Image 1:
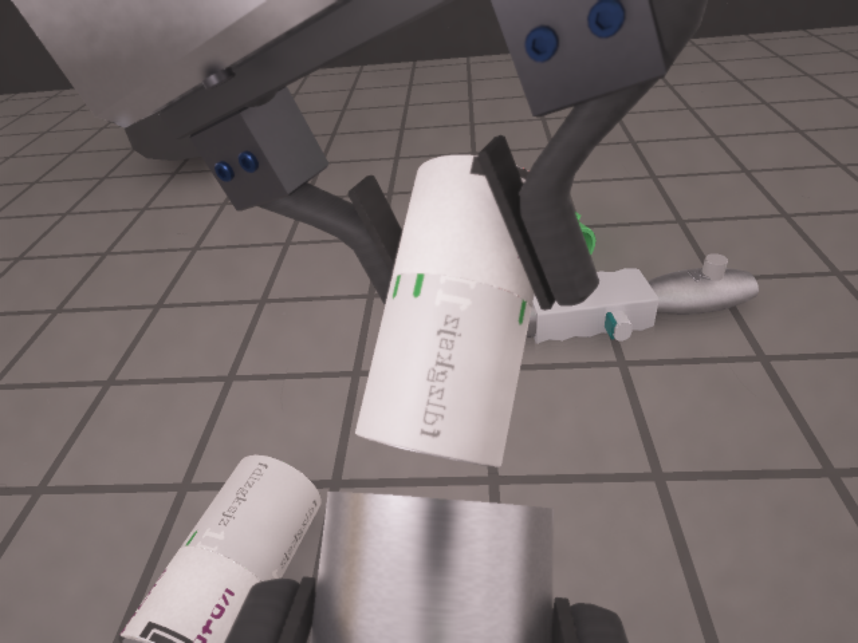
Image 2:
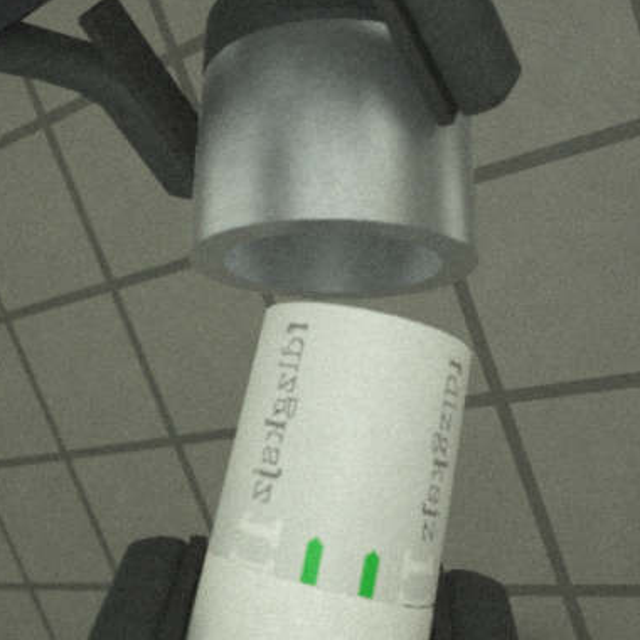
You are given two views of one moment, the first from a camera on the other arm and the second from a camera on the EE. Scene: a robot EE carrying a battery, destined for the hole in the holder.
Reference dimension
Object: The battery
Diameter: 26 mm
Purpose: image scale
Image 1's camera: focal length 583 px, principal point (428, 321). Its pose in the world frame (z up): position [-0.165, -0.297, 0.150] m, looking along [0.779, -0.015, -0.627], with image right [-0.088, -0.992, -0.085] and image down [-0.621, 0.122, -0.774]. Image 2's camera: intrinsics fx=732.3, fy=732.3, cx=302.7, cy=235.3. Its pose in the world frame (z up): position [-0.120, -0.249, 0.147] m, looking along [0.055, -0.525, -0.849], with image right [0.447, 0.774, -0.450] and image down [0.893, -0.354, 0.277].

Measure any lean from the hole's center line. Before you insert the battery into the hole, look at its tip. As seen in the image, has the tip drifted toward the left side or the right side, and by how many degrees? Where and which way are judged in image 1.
The left side, 8 degrees

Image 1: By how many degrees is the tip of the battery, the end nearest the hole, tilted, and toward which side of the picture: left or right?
8° to the left

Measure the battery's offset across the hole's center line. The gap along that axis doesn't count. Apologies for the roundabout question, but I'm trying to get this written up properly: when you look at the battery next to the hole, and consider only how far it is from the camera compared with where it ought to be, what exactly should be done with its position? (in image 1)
Move it closer to the camera

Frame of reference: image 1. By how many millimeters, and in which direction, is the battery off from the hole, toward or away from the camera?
4.0 mm away from the camera

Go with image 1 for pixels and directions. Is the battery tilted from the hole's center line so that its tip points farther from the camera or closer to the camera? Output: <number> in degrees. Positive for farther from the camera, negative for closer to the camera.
8

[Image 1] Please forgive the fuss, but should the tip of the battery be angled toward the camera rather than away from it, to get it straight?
Yes
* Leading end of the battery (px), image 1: (427, 450)
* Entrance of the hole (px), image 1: (439, 500)
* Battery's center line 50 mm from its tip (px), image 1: (484, 187)
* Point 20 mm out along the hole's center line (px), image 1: (447, 380)
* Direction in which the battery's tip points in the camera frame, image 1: [-0.21, 0.96, -0.17]
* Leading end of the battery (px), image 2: (367, 332)
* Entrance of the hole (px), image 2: (332, 266)
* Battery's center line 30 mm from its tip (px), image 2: (316, 589)
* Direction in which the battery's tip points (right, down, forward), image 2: [0.22, -0.92, 0.31]
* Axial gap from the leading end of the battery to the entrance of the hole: 8.1 mm
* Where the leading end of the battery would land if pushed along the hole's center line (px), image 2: (367, 270)
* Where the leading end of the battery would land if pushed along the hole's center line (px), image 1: (424, 499)
